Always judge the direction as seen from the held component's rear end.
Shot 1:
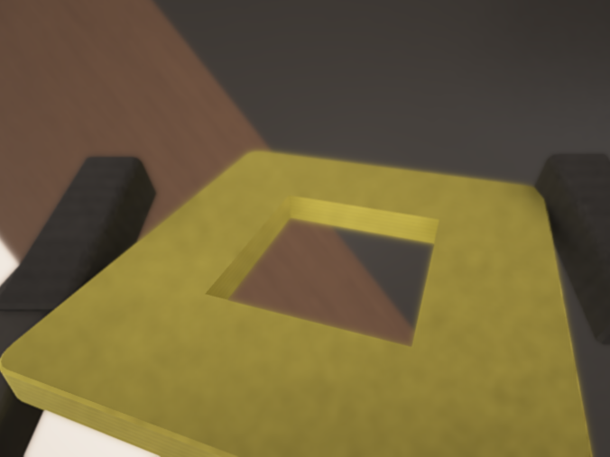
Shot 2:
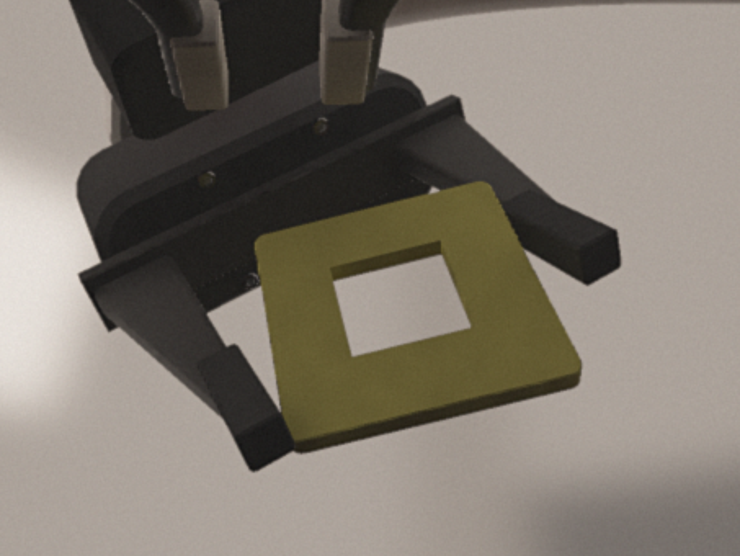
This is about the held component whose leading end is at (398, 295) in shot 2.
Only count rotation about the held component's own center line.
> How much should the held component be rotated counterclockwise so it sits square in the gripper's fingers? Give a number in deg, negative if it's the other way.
-18
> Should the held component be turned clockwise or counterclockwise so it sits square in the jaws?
Clockwise
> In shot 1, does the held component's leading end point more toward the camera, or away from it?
Toward
